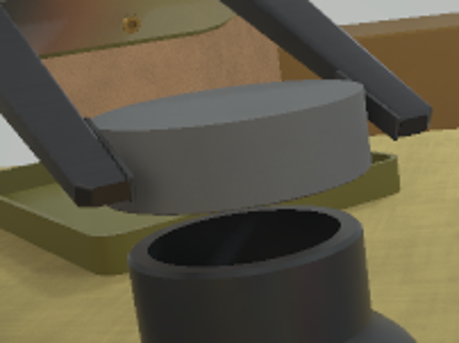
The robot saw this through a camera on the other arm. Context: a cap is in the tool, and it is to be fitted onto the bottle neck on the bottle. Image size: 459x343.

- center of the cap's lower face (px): [236, 178]
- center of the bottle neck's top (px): [244, 235]
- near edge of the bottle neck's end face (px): [248, 268]
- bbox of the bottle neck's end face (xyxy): [131, 205, 357, 272]
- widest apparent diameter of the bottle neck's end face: 228 px
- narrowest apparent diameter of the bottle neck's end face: 60 px
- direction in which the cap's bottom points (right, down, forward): [0.12, 0.96, 0.23]
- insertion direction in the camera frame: [0.12, 0.96, 0.23]
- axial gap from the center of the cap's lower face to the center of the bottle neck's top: 9.9 mm
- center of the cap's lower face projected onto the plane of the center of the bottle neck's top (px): [244, 235]
